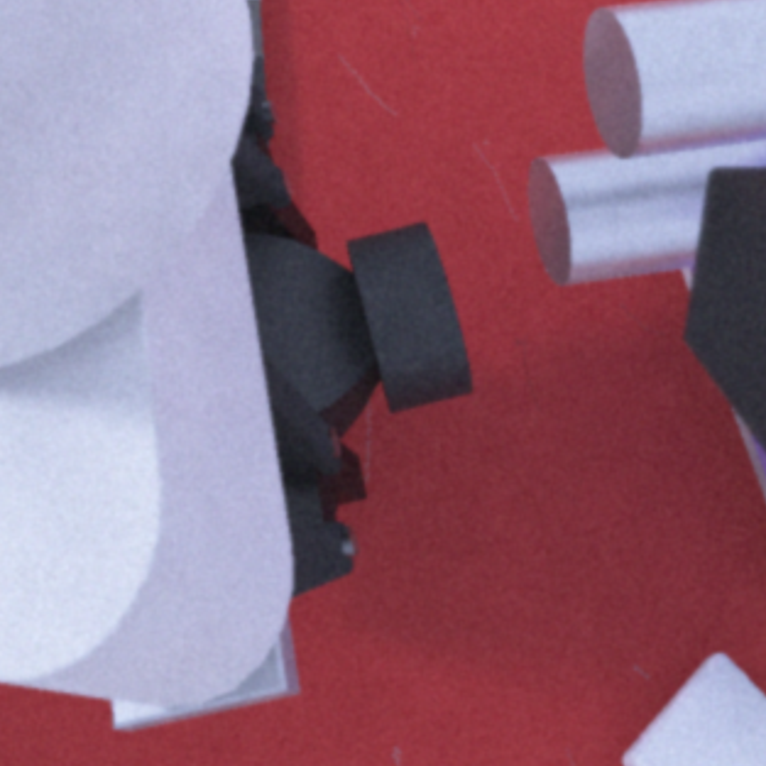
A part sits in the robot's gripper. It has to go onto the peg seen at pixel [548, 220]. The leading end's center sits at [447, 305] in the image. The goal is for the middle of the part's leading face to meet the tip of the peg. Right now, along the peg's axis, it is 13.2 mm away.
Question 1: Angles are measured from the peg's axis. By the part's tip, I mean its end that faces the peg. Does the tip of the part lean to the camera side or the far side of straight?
It leans to the camera side, by 7°.

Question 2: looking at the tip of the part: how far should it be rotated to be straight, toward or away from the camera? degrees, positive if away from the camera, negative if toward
+7°

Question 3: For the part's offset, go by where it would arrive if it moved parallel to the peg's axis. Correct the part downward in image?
No

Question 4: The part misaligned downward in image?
Yes

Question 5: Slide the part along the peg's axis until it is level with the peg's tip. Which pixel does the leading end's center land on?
[517, 295]

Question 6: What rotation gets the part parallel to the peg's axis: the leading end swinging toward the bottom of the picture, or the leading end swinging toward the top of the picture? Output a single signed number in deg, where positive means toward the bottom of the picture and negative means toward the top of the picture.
6

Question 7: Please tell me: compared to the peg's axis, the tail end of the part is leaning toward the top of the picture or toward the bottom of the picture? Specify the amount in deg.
down, 6 degrees

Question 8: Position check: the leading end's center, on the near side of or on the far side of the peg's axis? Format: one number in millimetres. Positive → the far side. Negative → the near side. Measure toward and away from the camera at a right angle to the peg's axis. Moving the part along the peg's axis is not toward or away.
28

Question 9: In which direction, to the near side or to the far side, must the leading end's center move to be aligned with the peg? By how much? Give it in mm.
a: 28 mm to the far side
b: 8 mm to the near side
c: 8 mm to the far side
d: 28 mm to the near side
d

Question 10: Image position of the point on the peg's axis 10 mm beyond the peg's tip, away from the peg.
[490, 229]
